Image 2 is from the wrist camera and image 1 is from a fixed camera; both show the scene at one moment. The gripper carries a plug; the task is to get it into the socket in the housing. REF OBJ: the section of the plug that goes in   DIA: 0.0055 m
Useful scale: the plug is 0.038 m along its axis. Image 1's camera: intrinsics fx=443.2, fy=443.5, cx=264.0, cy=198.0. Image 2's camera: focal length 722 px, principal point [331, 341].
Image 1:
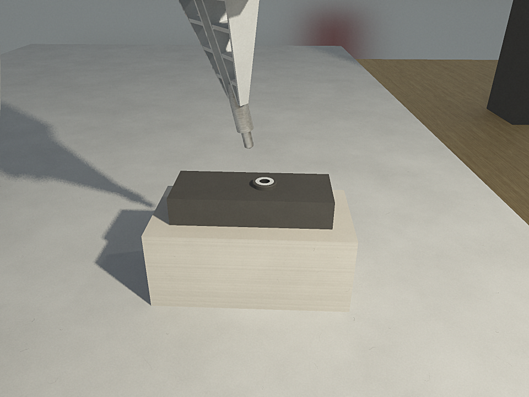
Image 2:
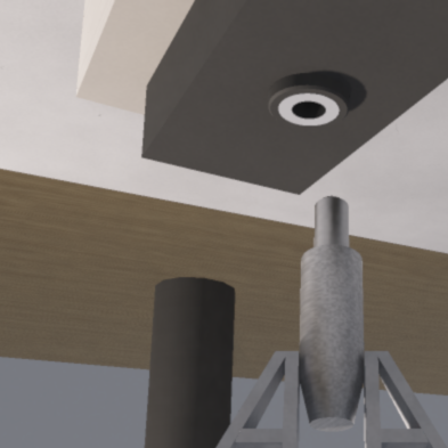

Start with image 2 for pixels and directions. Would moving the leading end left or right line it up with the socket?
Left

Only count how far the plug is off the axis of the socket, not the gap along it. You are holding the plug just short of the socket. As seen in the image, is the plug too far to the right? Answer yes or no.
Yes

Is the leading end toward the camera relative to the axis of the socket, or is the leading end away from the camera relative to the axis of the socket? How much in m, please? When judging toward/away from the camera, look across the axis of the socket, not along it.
Toward, 0.008 m

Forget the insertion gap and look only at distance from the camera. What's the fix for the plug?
Move it away from the camera.

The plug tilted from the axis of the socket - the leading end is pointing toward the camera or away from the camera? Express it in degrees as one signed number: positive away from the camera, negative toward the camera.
13

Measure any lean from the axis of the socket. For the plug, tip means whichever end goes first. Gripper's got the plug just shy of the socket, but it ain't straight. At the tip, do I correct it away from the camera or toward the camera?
Toward

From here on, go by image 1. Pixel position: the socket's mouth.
[264, 181]

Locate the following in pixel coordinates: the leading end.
[249, 147]

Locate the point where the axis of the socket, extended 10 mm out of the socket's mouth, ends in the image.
[264, 165]

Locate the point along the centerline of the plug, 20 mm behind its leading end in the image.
[241, 114]

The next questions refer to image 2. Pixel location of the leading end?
[331, 202]

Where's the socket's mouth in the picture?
[308, 110]

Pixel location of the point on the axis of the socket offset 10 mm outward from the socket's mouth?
[307, 161]

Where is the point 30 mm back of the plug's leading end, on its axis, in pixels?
[331, 373]

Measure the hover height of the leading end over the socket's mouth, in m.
0.021 m

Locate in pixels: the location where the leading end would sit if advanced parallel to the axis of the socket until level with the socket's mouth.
[332, 86]

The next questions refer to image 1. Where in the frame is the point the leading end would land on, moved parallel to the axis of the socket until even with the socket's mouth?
[249, 180]

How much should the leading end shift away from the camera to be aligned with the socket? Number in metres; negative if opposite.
0.000

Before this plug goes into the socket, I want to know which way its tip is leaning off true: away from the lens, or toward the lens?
Away from the lens
